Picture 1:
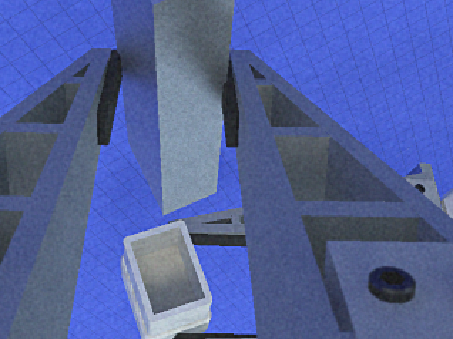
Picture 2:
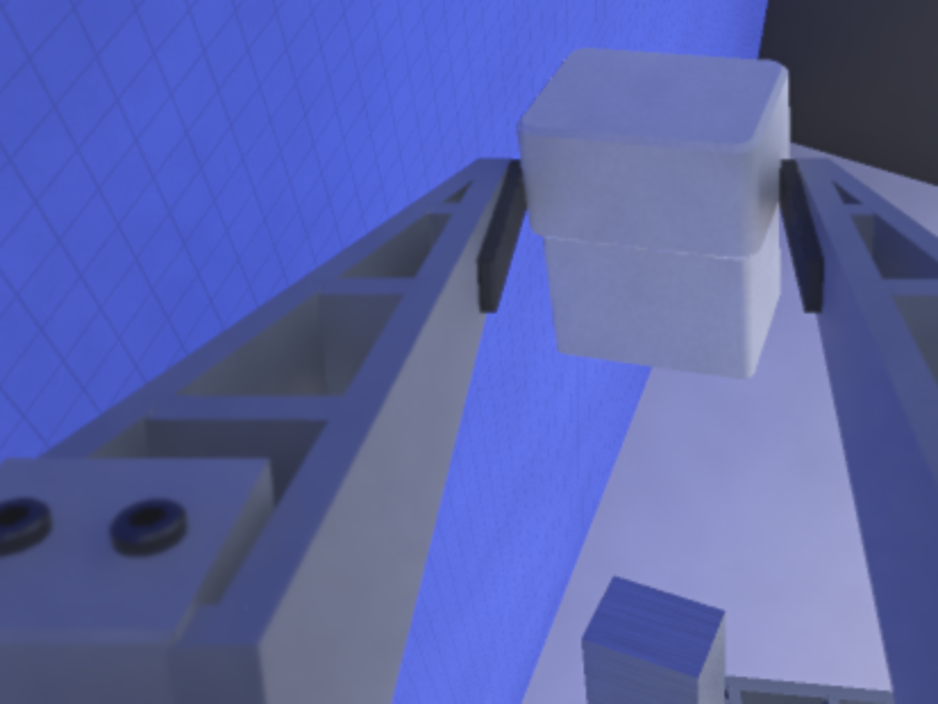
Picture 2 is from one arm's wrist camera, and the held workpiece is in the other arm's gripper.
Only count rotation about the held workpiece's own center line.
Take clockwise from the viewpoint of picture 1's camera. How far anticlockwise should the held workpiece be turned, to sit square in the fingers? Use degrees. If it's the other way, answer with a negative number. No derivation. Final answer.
-26

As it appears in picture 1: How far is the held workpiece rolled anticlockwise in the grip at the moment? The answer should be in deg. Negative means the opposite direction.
26

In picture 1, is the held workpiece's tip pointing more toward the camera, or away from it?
away
